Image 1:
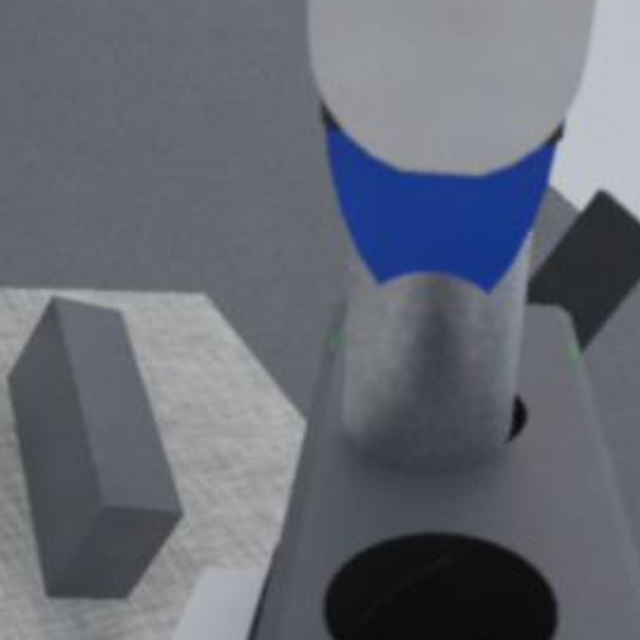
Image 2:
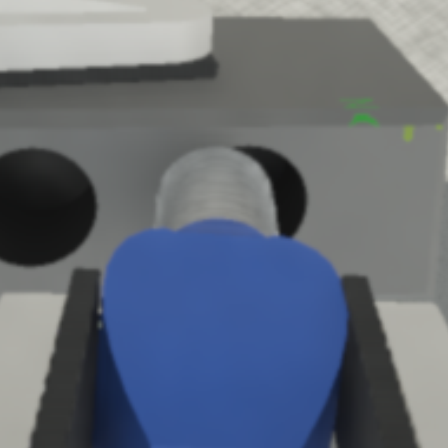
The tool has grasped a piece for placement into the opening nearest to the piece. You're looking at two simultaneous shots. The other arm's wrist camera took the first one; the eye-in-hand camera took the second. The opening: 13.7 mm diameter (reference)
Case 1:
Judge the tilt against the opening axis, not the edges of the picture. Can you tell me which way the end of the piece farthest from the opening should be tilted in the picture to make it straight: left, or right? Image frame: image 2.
Right
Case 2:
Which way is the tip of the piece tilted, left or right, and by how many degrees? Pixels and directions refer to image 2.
Right, 5 degrees
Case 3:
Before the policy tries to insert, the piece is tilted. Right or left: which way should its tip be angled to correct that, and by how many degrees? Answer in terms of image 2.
Left, 5 degrees
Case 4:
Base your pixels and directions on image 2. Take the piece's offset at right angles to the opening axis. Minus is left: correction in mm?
3.1 mm
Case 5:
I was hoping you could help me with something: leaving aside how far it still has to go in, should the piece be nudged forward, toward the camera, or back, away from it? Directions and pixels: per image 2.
back
